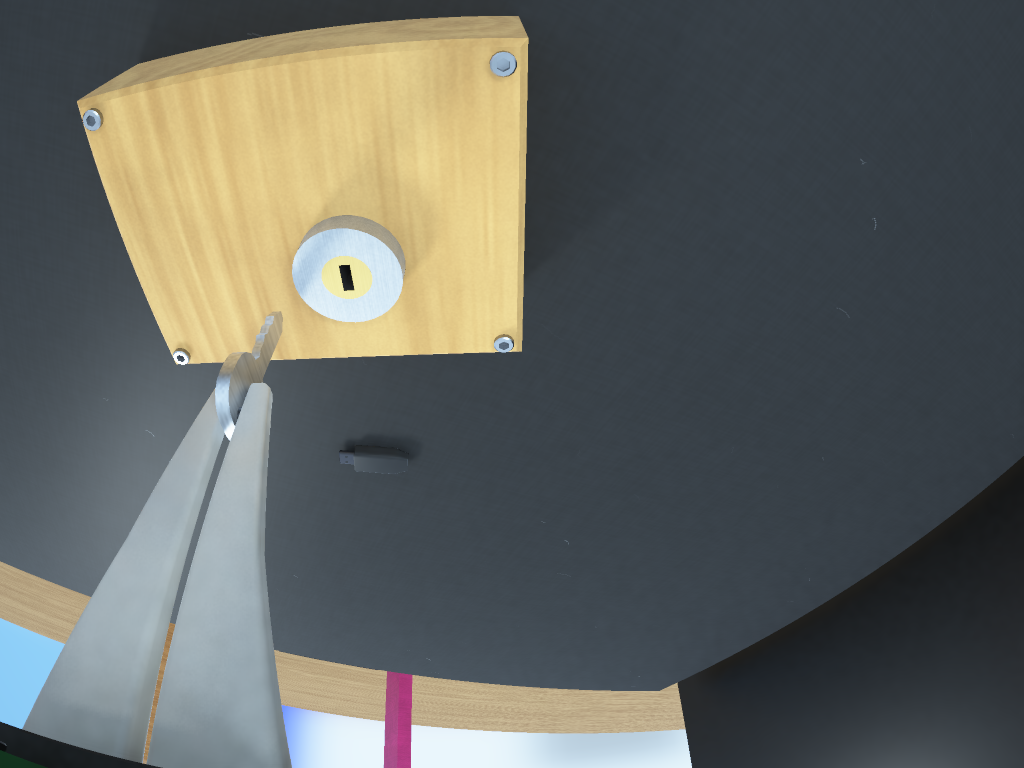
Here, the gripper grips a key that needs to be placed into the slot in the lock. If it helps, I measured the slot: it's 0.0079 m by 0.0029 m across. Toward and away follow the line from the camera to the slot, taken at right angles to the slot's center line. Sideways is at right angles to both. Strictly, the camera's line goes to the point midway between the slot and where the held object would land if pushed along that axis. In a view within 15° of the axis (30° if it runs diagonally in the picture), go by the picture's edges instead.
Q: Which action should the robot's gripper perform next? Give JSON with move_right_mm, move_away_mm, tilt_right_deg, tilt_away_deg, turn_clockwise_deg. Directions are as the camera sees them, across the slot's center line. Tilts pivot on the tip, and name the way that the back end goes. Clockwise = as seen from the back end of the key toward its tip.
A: {"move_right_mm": 14.0, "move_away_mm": -19.2, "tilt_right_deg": 2, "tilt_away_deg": 2, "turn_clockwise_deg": 0}
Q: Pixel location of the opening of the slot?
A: (346, 277)
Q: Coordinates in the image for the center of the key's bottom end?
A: (278, 314)
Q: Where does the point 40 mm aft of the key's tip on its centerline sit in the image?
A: (232, 421)
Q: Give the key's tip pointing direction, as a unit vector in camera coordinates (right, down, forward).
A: [-0.04, -0.66, 0.75]
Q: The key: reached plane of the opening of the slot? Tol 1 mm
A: yes
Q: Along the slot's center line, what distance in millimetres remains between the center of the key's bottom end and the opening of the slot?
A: 0.2 mm
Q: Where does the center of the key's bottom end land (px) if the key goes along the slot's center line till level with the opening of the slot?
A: (278, 314)
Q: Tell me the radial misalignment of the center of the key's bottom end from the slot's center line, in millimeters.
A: 23.7 mm
